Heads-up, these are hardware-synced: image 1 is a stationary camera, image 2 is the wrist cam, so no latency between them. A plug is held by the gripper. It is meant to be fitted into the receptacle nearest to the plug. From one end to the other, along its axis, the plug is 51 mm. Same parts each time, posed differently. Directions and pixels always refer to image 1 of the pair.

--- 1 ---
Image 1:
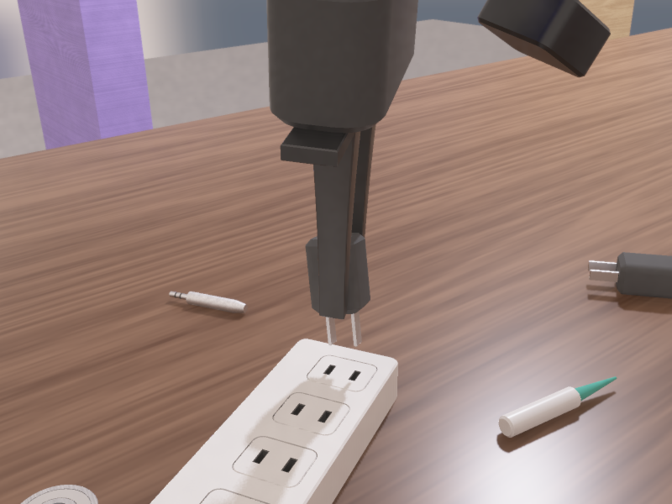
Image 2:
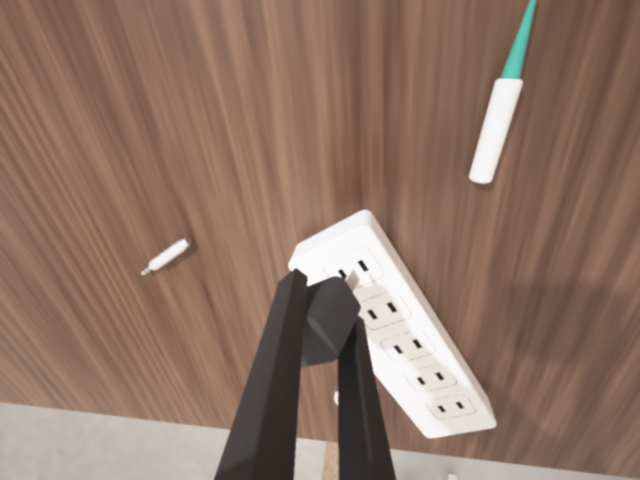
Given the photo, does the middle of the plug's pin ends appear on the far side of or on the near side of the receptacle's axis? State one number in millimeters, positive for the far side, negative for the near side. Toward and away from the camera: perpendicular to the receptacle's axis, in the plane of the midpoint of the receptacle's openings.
4.6
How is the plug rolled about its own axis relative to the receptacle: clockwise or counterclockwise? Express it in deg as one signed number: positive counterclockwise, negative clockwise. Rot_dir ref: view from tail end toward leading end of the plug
2
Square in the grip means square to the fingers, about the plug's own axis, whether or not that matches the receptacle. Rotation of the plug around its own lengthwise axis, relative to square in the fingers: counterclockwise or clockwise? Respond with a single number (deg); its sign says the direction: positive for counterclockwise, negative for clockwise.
-7
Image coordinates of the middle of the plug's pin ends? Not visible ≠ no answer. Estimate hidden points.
x=345, y=344

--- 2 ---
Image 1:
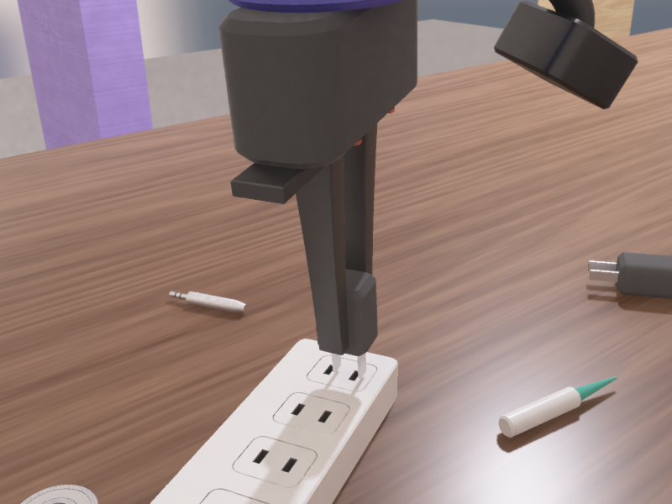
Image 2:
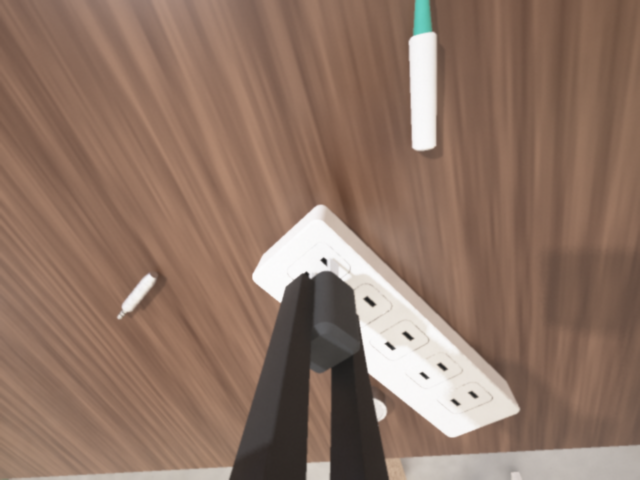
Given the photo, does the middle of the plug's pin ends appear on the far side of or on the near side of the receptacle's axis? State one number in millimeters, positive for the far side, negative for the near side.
-2.0
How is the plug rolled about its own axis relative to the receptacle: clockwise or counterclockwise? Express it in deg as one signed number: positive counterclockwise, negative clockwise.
0
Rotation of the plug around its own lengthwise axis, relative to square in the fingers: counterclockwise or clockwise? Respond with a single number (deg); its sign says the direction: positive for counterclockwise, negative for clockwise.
0
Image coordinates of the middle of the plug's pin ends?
x=349, y=371

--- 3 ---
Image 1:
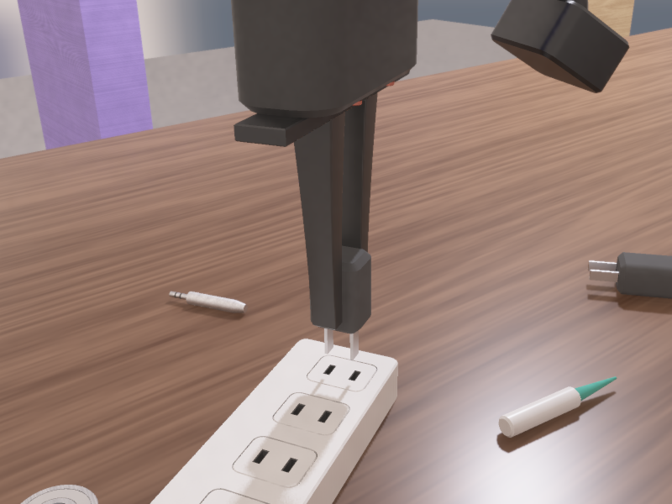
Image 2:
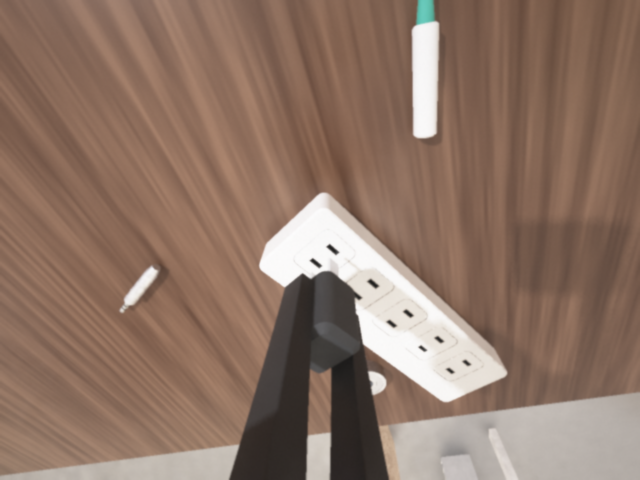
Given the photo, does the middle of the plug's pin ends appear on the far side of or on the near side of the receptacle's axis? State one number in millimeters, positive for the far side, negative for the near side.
0.0
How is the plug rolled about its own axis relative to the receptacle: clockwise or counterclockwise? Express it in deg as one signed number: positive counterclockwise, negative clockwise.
0
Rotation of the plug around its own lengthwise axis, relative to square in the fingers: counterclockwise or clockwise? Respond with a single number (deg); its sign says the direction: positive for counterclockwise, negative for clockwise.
0
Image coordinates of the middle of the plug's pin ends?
x=341, y=353

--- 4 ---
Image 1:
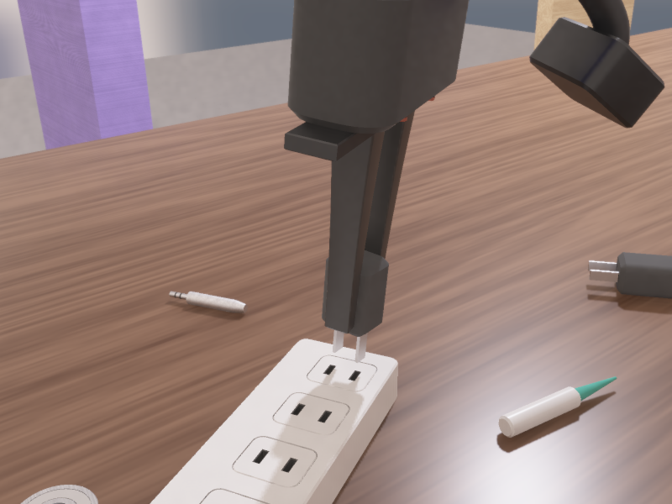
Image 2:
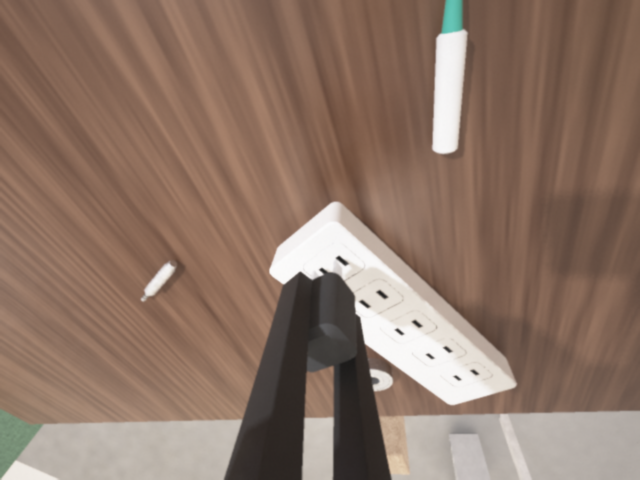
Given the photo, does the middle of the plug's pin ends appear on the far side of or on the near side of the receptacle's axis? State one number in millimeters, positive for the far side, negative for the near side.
4.1
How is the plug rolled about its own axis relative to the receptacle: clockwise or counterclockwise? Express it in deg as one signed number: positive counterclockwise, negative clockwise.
-12
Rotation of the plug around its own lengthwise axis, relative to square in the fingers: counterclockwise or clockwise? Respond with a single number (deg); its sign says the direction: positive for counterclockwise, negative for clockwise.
-12
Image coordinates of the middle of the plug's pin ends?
x=348, y=355
